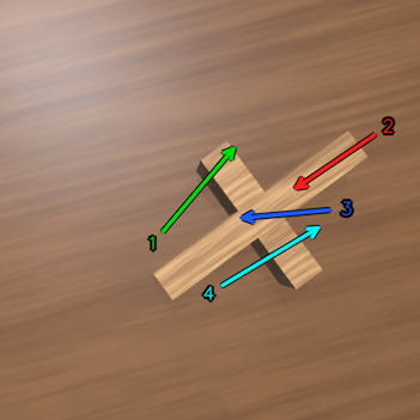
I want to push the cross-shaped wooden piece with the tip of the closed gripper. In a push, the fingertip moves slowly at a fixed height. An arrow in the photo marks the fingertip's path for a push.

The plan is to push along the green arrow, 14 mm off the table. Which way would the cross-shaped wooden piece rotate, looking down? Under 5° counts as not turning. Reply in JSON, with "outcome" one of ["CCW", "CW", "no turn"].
{"outcome": "CW"}
